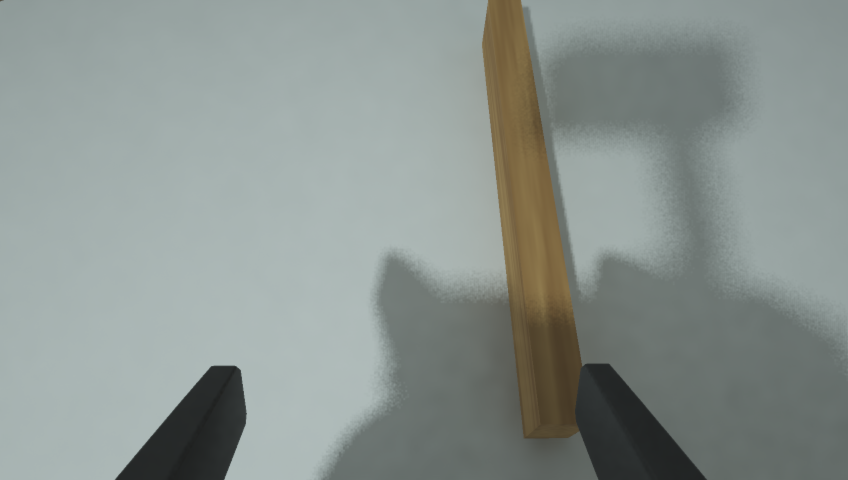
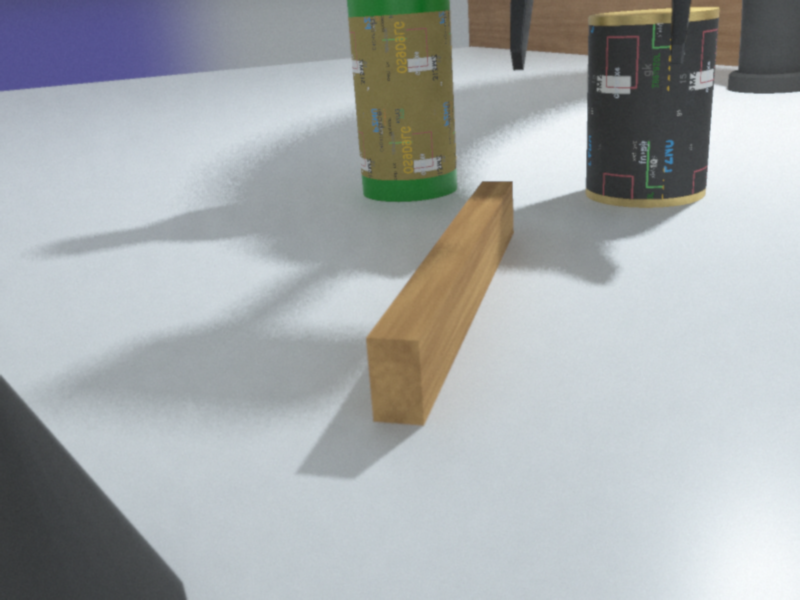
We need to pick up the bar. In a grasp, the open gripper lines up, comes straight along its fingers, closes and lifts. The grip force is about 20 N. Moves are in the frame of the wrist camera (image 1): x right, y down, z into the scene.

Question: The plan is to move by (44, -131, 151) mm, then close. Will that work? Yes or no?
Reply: Yes

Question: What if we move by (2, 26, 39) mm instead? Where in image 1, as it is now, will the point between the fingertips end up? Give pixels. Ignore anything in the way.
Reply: (422, 440)

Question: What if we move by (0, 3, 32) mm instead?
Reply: (414, 370)

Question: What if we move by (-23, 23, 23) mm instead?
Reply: (327, 455)
